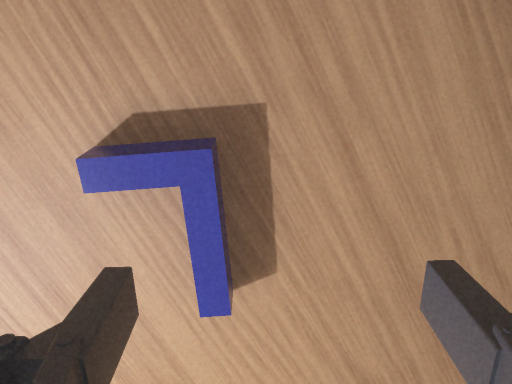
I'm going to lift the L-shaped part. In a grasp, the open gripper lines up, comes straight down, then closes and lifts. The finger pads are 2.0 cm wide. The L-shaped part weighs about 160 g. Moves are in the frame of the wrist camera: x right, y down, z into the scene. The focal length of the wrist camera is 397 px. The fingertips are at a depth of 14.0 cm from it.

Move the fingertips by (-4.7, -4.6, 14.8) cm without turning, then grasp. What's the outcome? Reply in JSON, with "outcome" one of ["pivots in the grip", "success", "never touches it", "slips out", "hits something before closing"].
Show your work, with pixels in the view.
Open fingertips: (132, 177) and (271, 174)
Their height above the table: 2.1 cm
Way in: a finger hits the L-shaped part at (125, 169).
Answer: {"outcome": "hits something before closing"}
